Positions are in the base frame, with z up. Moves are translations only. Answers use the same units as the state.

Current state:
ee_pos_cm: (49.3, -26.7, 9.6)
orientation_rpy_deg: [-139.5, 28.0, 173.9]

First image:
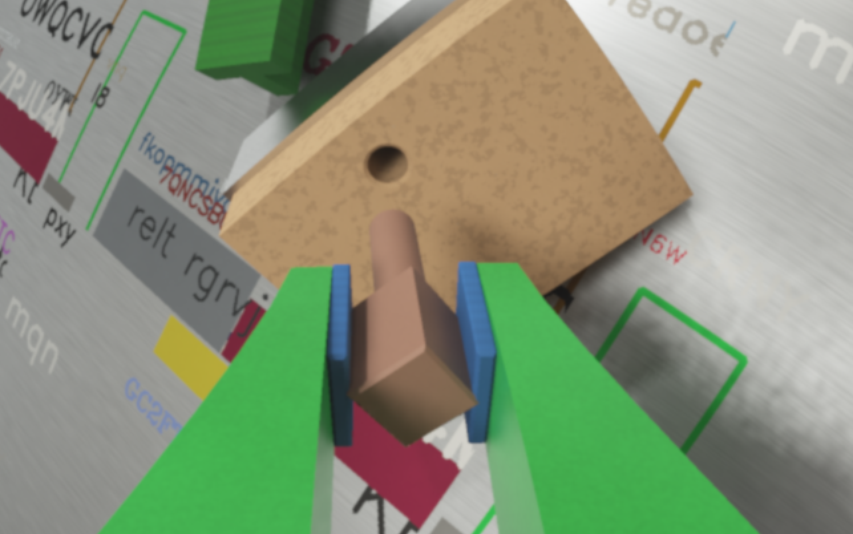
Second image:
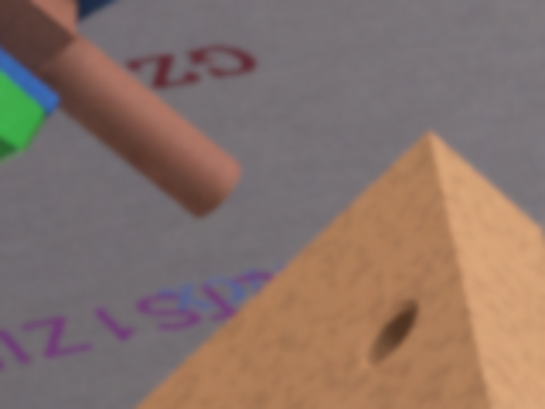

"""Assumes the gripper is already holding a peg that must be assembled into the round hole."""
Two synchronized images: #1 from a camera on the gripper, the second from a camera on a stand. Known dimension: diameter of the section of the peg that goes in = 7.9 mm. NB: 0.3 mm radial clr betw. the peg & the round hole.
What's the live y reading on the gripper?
-26.7 cm

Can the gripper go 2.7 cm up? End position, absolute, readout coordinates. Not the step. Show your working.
Now at (49.3, -26.7, 9.6)
Move by (0.0, 0.0, 2.7)
x: 49.3 + 0.0 = 49.3
y: -26.7 + 0.0 = -26.7
z: 9.6 + 2.7 = 12.3
=> (49.3, -26.7, 12.3)
